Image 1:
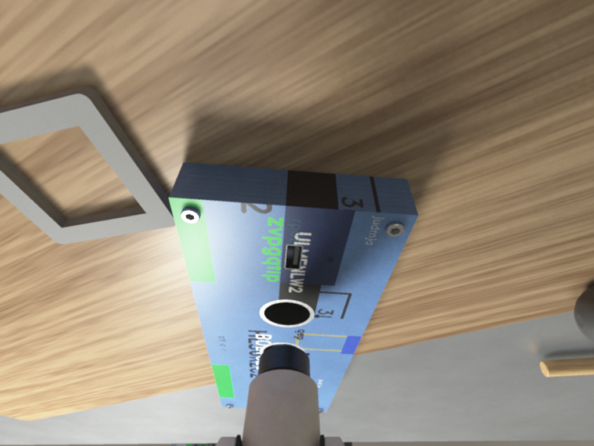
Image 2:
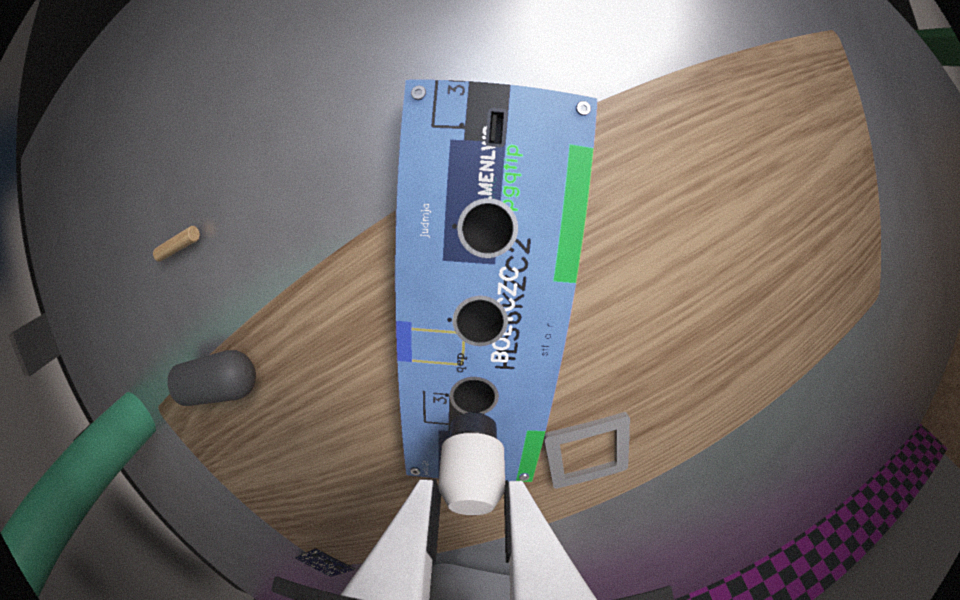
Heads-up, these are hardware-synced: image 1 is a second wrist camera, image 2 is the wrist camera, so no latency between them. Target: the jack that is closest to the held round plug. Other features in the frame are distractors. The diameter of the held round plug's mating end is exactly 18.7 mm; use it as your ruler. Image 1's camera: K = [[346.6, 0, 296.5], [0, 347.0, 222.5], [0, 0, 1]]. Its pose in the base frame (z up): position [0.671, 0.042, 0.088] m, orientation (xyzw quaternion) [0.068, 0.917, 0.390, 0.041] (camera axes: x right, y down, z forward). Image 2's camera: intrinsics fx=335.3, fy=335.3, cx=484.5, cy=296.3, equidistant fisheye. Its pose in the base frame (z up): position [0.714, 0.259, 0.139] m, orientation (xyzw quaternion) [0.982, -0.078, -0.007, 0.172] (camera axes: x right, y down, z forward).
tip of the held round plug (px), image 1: (284, 355)
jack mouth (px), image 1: (287, 314)
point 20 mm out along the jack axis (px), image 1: (284, 363)
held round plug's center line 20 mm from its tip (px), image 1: (282, 408)
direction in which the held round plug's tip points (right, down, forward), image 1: [0.00, -0.54, 0.84]
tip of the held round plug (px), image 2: (473, 421)
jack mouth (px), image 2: (474, 396)
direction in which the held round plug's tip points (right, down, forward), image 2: [0.00, -0.54, 0.84]
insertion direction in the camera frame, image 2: [-0.01, -0.34, 0.94]
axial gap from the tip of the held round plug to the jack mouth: 17 mm
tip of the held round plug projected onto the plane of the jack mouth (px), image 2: (474, 396)
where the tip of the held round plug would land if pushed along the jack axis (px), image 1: (286, 314)

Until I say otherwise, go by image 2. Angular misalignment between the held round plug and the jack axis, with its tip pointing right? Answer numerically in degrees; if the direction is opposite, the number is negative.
1

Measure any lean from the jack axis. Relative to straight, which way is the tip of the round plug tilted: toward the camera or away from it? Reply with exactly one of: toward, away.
toward

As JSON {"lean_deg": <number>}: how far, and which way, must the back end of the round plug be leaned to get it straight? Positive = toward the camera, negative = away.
{"lean_deg": 13}

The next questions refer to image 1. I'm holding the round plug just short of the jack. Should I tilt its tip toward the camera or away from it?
Toward the camera.

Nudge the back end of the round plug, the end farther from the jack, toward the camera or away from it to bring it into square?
Away from it
